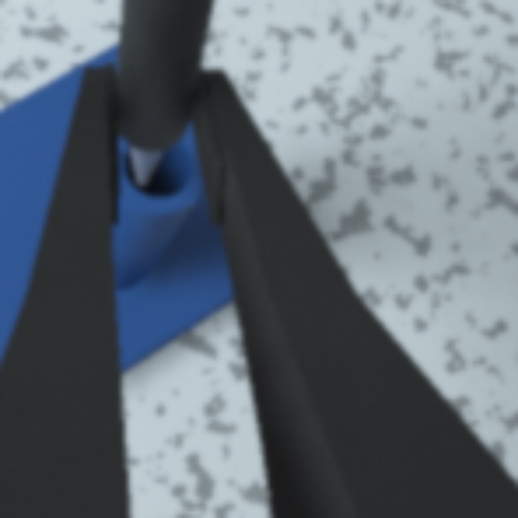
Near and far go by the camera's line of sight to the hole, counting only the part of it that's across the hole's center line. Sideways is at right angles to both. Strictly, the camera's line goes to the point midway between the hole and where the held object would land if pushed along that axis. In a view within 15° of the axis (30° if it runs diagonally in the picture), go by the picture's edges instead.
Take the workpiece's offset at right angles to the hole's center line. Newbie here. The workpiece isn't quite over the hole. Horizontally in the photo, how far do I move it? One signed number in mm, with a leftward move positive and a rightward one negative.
-0.9 mm
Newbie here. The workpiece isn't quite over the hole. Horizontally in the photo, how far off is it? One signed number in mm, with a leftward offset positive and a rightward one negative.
+0.9 mm
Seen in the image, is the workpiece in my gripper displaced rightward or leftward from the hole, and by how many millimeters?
Leftward, 0.9 mm
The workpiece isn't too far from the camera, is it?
No, it isn't.
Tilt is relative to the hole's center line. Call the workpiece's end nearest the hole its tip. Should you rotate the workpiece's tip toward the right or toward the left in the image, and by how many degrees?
Toward the left, 5.4°
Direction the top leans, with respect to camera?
Toward the camera.
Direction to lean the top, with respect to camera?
Away from the camera.
